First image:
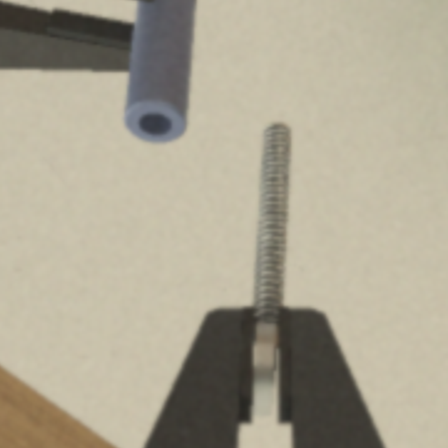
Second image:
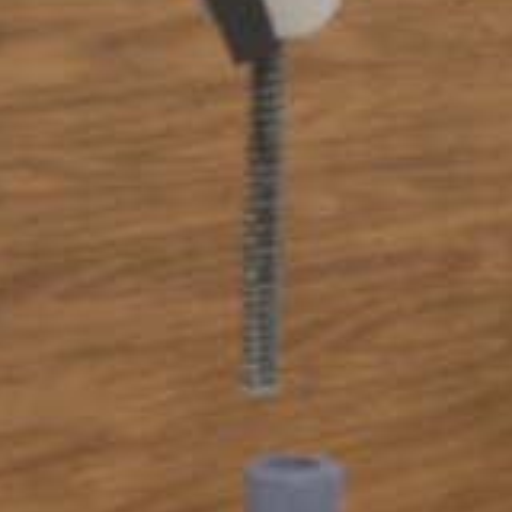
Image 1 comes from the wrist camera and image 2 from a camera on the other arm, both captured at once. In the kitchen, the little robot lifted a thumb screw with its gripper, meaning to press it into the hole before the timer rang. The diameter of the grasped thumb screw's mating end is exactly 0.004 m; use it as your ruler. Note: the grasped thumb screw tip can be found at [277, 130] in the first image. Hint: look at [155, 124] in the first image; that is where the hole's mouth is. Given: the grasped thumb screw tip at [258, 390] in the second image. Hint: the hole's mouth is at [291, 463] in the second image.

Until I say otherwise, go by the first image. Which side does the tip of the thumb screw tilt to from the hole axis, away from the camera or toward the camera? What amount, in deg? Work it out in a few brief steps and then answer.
If it were straight, the thumb screw would be seen about 49° from end-on
It's seen about 50° from end-on
Its back end leans 50 - 49 = 1° away from the camera, so its tip points toward the camera
Answer: Toward, 1°

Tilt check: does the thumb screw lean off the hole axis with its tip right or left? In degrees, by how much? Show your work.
Tip at [277, 130]
30 mm back along its center line: [267, 323]
If it were straight, that would be at [273, 320]
The difference has a component of 6.3 px left
At about 8.31 px/mm, that's 6.3 / 8.31 = 0.8 mm
Its back end leans asin(0.8 / 30) = 2° that way, so its tip points right
Answer: Right, 2°

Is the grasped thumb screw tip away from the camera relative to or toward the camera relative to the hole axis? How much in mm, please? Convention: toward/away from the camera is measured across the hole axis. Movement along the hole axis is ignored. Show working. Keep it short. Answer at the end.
The first image: tip at [277, 130], hole at [155, 124]
The second image: tip at [258, 390], hole at [291, 463]
Let g be the gap along the axis, d the offset away from the first image's camera, and s the offset to the right in the first image
s ≈ 16.5 mm
In the first image it looks -1.2 mm out along the axis: 0.75 g + 0.66 d - 0.05 s = -1.2
In the second image it looks -3.3 mm across the axis (right is positive): 1.0 d + 0.04 s = -3.3
Solving: g = 3.0 mm, d = -4.0 mm
Answer: Toward, 4.0 mm
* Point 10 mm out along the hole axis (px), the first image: [149, 181]
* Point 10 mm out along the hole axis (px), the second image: [292, 349]
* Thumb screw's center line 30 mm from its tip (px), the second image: [266, 57]
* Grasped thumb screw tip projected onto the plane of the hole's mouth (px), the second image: [258, 419]
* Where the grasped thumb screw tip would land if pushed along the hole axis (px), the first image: [277, 113]
